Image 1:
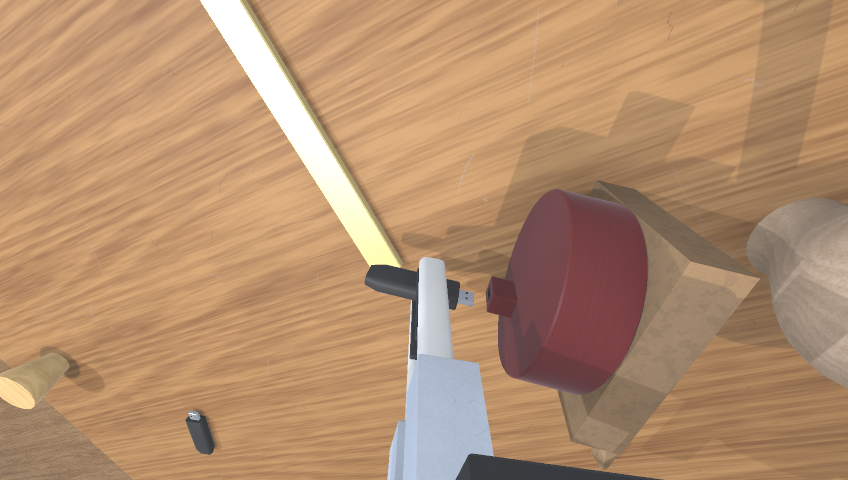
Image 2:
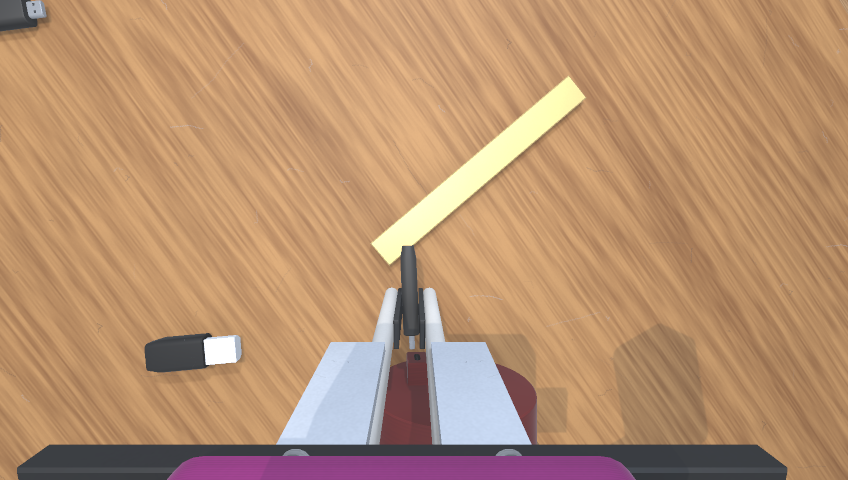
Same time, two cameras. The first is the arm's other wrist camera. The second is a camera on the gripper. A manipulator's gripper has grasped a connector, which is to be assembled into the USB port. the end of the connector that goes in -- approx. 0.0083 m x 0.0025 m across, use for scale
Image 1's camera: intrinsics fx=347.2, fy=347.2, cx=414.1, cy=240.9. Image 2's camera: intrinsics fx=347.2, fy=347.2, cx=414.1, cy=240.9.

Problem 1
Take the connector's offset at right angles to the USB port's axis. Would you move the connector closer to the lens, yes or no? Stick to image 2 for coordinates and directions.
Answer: No
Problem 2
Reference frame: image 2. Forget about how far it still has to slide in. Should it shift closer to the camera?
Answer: No
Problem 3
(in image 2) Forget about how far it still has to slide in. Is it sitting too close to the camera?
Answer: Yes
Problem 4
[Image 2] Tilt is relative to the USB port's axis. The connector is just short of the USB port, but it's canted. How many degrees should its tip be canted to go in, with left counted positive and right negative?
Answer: +2.0°
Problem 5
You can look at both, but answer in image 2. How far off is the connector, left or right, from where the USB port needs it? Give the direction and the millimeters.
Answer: 2.3 mm left
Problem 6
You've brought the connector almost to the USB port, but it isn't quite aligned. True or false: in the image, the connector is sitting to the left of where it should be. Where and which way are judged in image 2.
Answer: True
